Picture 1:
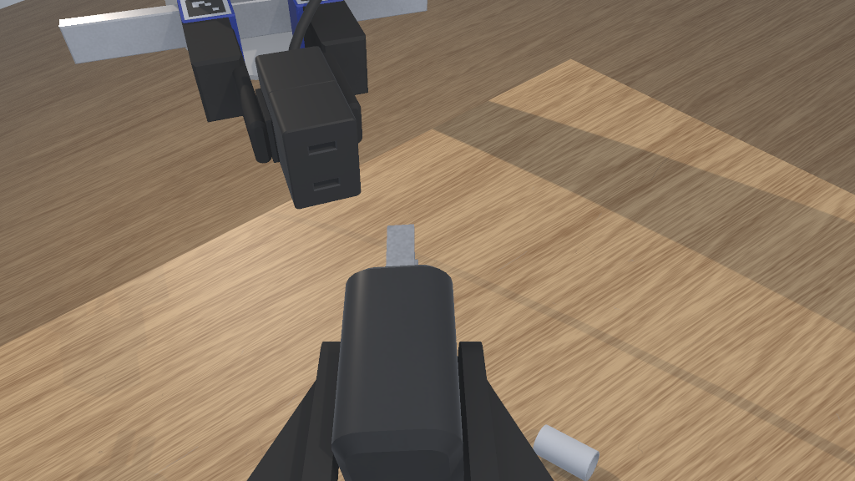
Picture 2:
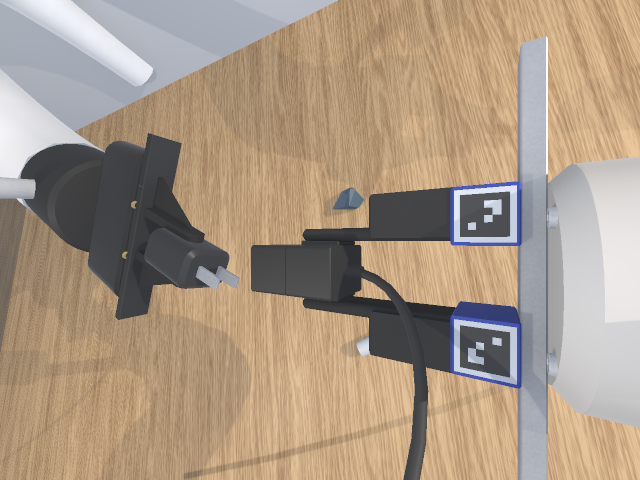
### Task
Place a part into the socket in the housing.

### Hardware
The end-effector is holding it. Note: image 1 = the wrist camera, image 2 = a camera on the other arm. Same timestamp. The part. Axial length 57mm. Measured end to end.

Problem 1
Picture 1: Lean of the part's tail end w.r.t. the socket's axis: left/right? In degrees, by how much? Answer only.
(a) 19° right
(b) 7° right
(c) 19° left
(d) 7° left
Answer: c

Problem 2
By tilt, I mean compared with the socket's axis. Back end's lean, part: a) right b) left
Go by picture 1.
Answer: b

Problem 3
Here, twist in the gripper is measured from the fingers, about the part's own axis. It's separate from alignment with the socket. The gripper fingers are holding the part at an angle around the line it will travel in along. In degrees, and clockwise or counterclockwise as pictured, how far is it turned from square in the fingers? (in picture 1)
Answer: 6 degrees, counterclockwise

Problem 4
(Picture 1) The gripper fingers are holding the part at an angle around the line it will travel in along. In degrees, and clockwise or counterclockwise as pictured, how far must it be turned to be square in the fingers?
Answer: 6 degrees, clockwise

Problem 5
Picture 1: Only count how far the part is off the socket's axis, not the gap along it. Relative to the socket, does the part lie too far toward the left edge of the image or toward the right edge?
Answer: It lies too far toward the right edge.

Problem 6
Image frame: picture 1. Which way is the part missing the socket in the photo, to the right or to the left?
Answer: It's missing it to the right.

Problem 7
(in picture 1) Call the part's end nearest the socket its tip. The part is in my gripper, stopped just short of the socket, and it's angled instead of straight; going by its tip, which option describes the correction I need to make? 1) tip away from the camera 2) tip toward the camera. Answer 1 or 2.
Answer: 2

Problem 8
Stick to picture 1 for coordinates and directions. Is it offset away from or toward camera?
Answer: Away

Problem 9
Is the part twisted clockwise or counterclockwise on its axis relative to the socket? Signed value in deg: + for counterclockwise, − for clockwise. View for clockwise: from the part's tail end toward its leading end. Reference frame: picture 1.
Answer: 6

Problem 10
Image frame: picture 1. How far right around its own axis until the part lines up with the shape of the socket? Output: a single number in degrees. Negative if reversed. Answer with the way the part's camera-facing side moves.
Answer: 6
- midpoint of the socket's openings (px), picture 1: x=324, y=166
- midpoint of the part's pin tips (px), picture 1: x=403, y=244
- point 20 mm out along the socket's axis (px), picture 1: x=345, y=216
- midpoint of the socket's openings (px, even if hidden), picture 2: x=272, y=265
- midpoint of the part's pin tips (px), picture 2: x=228, y=284
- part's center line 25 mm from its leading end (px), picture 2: x=199, y=265
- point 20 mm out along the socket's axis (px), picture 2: x=241, y=263
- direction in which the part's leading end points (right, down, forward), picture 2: [0.80, 0.34, -0.50]
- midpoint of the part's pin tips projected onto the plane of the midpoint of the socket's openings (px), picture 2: x=275, y=289
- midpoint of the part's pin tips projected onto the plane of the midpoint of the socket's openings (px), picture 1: x=364, y=163
